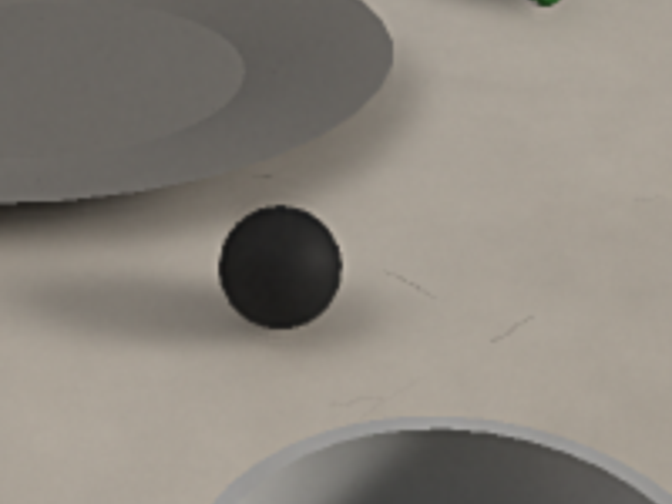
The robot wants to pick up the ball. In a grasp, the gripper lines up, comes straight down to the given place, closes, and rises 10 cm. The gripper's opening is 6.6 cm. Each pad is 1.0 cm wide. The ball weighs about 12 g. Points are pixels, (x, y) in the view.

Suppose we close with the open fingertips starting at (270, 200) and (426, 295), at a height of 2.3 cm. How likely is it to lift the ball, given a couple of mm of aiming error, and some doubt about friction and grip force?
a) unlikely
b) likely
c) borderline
a
